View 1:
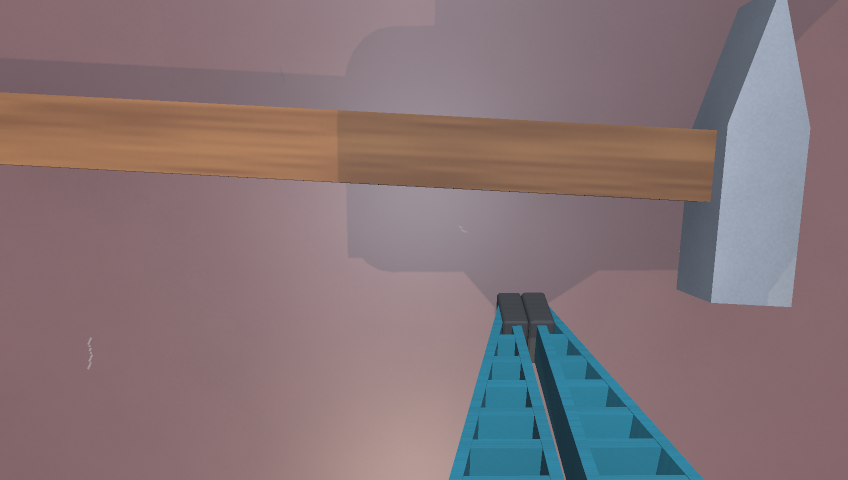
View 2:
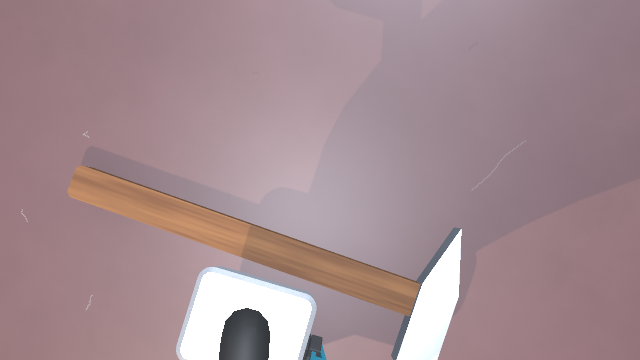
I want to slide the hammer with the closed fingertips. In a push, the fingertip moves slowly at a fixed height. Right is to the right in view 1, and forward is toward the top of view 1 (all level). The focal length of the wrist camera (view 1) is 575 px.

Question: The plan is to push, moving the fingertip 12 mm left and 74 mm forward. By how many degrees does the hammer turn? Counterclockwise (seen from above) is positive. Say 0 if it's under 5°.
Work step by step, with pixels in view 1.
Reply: The push goes from (519, 312) to (480, 50).
In view 1, it goes mostly up.
The center of mass is at (683, 175).
The push's line passes left of the center of mass.
Pushing up, left of the center of mass, turns it clockwise.
Answer: -33

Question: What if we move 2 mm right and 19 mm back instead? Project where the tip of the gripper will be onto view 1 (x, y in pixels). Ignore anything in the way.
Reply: (524, 376)
